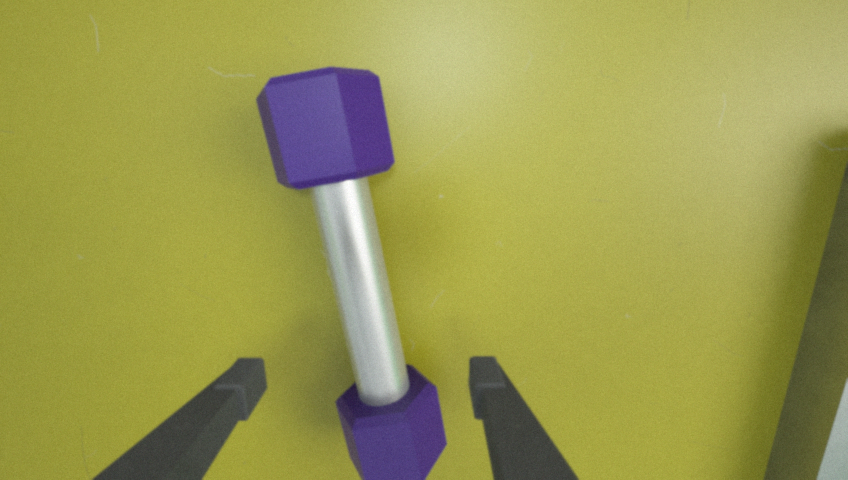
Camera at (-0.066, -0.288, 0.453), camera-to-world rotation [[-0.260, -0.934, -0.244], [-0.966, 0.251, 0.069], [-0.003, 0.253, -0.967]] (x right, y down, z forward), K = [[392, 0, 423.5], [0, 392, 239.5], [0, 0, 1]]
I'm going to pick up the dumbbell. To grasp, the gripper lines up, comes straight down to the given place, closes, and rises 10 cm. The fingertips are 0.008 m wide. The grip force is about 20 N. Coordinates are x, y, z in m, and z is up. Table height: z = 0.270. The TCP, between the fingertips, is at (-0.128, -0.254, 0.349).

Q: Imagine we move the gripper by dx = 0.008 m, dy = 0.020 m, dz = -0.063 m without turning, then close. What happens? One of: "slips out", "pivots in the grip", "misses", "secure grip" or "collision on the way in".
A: secure grip

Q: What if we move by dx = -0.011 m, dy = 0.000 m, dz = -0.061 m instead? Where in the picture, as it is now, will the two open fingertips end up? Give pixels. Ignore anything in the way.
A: (326, 316) and (459, 315)

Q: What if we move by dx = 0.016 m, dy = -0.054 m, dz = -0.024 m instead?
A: (424, 256) and (603, 255)

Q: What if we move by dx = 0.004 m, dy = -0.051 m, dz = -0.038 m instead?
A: (425, 276) and (584, 275)
